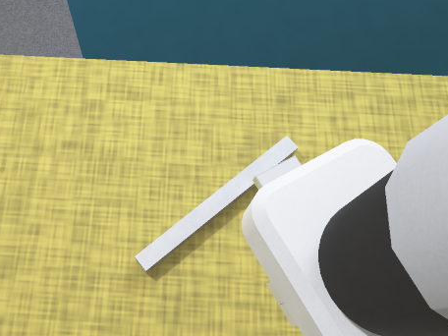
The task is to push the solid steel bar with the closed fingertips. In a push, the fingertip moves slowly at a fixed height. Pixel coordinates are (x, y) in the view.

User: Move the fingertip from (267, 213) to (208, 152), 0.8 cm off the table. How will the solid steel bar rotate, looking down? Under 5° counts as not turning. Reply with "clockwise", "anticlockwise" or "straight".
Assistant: anticlockwise
